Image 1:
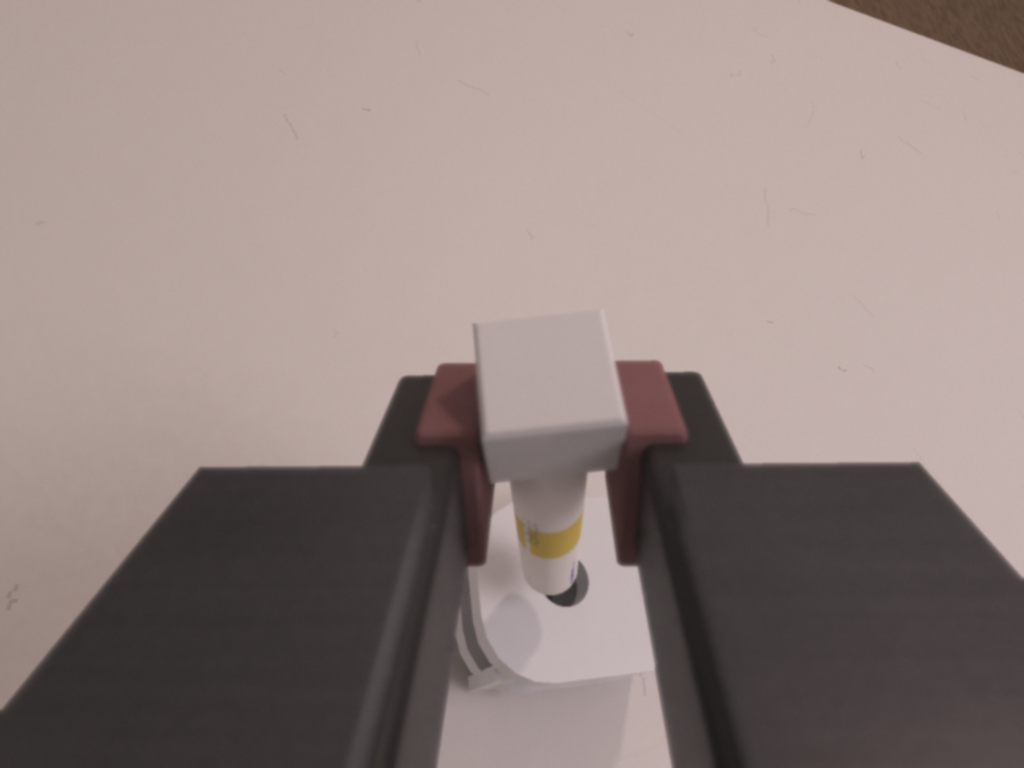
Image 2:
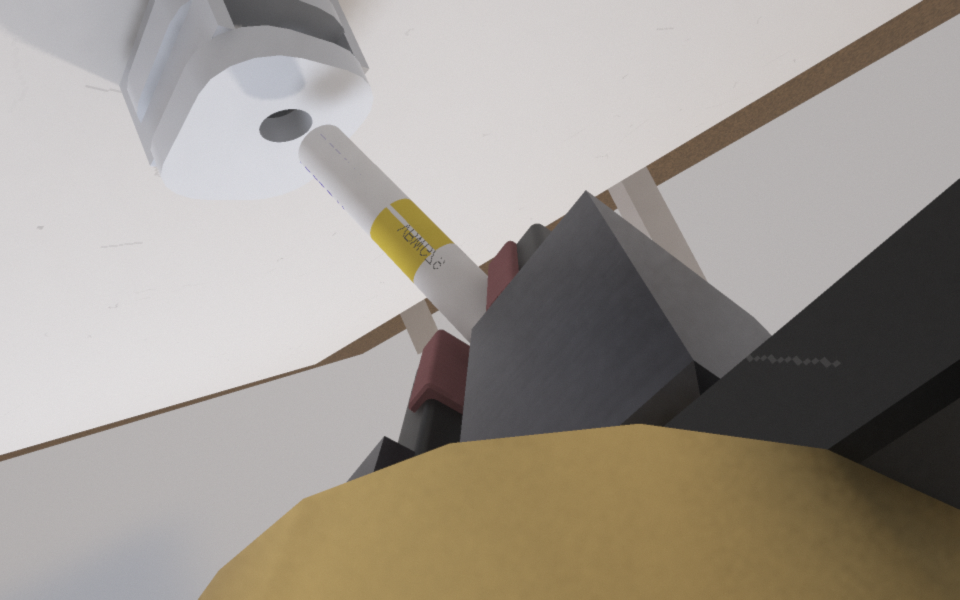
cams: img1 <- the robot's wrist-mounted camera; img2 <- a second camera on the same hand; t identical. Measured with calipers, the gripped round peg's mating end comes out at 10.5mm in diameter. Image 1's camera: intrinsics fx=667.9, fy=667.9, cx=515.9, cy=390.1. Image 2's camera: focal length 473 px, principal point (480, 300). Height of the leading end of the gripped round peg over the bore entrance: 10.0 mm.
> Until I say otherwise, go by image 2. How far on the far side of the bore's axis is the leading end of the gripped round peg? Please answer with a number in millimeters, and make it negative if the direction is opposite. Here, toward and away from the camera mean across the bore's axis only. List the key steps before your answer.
Image 2: tip at (321, 147), bore at (286, 126)
Image 1: tip at (549, 567), bore at (563, 579)
Let g be the gap along the axis, d the offset away from image 2's camera, and s the offset to the right in image 2
s ≈ 4.8 mm
In image 2 it looks 5.6 mm out along the axis: 0.84 g + 0.55 d - 0.01 s = 5.6
In image 1 it looks -1.1 mm out along the axis: 0.44 g + 0.86 d - 0.25 s = -1.1
Solving: g = 10.0 mm, d = -5.0 mm
Answer: -5.0
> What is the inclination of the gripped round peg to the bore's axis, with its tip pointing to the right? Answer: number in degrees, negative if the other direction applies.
-16
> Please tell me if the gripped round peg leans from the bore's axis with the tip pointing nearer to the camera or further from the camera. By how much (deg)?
Further, 13°
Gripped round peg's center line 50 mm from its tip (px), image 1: (547, 455)
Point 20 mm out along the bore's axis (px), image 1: (604, 553)
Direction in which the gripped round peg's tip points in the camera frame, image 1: [0.05, 0.51, 0.86]
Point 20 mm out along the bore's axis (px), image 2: (322, 208)
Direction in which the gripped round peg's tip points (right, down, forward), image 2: [-0.67, -0.69, 0.27]
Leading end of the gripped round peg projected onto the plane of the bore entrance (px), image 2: (303, 105)
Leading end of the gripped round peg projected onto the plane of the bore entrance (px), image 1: (532, 579)
